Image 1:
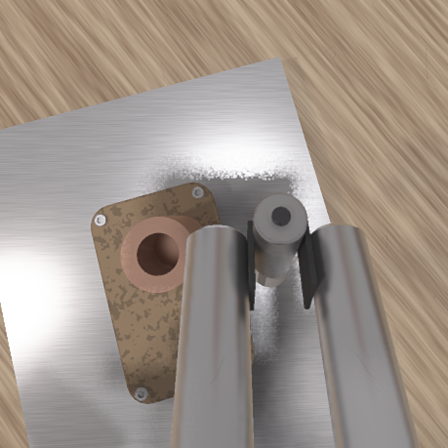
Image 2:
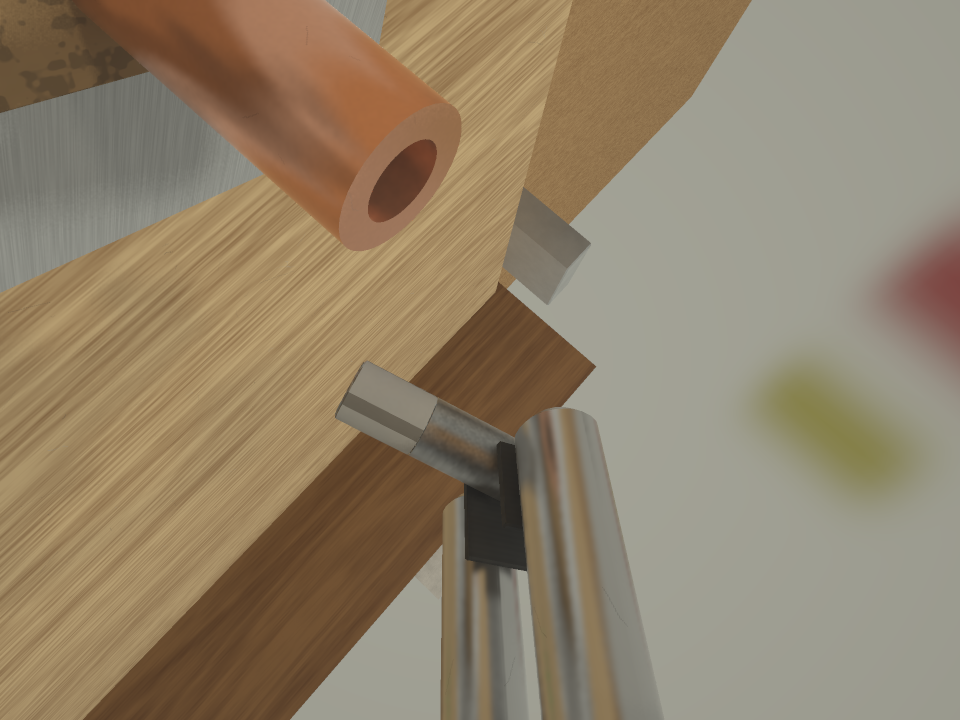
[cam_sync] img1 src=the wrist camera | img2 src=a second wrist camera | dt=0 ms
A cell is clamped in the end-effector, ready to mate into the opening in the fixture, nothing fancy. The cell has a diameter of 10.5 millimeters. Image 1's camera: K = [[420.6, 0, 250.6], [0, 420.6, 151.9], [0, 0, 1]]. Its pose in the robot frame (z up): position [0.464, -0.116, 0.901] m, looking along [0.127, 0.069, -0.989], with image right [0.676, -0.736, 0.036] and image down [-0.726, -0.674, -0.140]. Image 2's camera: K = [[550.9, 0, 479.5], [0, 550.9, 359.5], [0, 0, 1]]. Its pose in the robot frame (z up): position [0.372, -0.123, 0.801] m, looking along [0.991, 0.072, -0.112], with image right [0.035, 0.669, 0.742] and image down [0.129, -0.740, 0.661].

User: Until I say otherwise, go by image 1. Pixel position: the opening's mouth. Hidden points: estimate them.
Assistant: [158, 254]
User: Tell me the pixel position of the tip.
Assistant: [269, 268]
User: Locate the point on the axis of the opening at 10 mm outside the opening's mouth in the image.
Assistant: [151, 257]
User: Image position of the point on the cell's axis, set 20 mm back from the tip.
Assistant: [273, 250]
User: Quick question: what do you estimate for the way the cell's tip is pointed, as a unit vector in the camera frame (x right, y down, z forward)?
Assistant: [-0.01, 0.47, 0.88]
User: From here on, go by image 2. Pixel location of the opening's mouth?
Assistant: [403, 182]
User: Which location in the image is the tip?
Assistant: [349, 388]
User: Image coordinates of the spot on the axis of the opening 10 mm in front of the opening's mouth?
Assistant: [460, 231]
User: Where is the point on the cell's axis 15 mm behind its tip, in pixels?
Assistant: [431, 430]
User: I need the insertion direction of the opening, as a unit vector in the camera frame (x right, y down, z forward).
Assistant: [-0.74, -0.66, 0.11]
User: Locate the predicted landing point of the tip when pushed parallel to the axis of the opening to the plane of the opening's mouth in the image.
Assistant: [313, 354]
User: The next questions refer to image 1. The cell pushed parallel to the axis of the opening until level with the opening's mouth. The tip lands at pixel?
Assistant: [267, 264]
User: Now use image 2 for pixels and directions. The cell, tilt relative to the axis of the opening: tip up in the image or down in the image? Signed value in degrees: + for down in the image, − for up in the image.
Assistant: 14
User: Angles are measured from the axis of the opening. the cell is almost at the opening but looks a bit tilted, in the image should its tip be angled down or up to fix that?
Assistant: its tip should be angled up.
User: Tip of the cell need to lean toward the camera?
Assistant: No
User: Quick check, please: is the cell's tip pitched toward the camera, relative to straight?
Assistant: Yes
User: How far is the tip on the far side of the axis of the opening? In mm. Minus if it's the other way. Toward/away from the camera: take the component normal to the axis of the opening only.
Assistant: 19
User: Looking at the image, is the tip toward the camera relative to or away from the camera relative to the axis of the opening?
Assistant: away
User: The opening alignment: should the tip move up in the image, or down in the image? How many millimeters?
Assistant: 27 mm up
